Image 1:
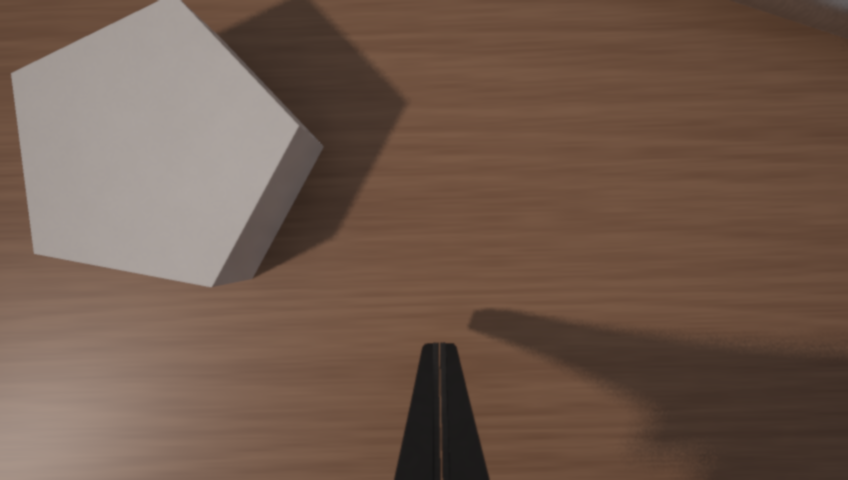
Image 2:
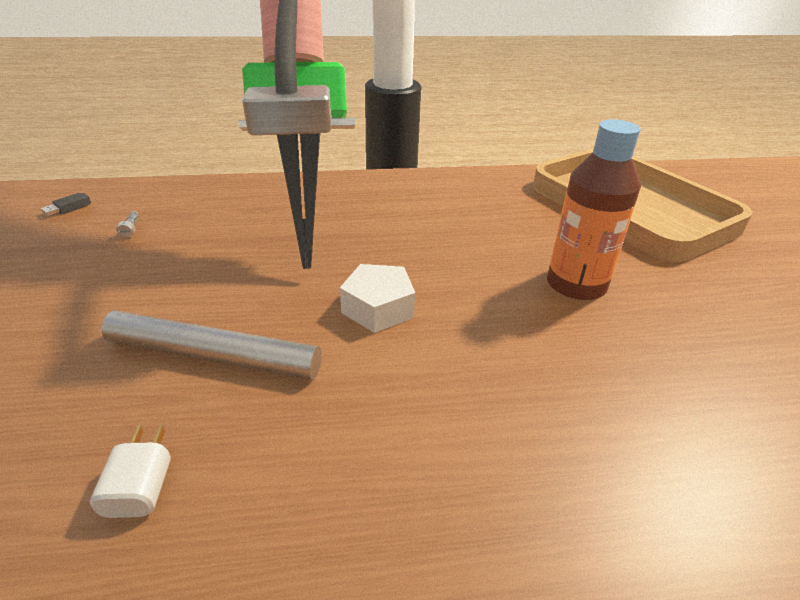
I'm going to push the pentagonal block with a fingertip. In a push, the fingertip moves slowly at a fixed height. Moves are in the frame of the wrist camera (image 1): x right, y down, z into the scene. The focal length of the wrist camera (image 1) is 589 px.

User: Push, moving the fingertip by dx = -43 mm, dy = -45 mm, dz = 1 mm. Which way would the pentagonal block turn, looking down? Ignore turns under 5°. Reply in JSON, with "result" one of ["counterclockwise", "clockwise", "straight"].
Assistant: {"result": "counterclockwise"}
